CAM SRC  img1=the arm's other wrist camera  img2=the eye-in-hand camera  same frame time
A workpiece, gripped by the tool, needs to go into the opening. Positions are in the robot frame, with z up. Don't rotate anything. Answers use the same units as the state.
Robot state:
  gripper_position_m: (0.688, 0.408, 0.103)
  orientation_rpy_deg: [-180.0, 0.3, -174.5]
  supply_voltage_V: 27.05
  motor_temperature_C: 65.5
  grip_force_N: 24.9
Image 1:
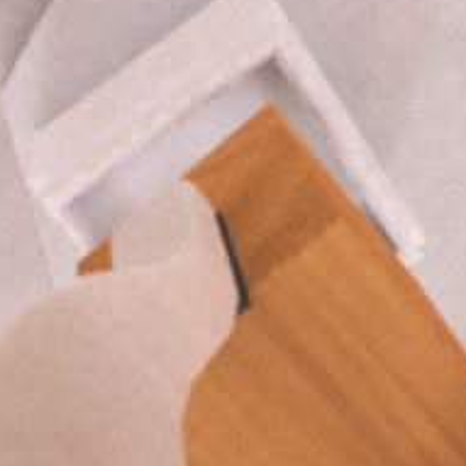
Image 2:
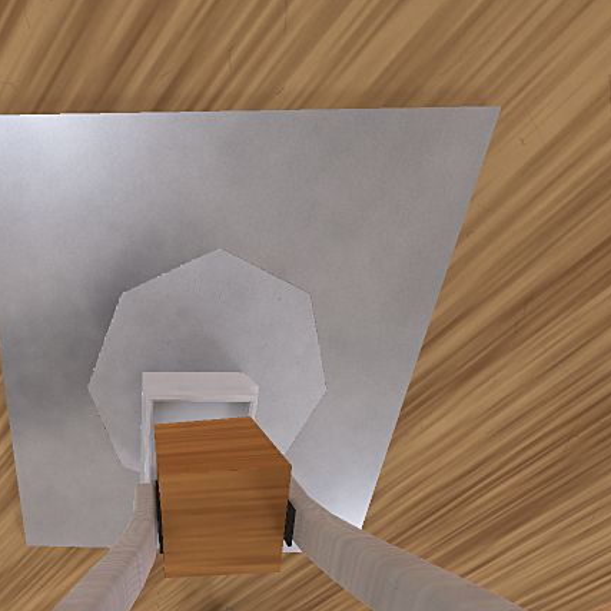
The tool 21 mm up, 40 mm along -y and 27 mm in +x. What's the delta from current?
(0.027, -0.040, 0.021)
